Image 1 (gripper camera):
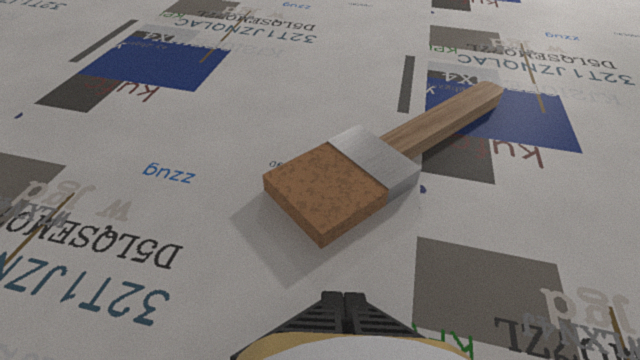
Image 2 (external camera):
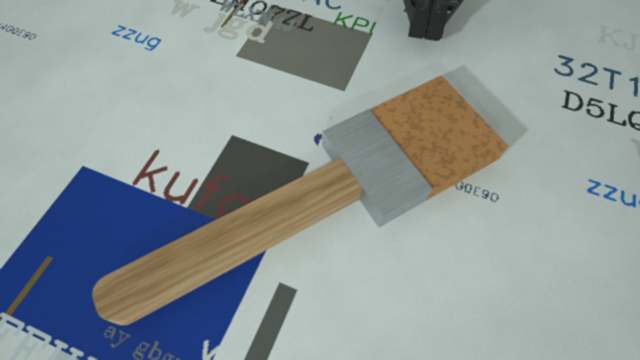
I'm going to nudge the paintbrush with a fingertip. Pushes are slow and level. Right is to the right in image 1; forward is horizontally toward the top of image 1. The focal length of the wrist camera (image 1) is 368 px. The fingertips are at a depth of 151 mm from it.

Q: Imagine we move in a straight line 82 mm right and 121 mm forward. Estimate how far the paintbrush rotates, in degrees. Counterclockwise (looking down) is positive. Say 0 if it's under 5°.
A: 0
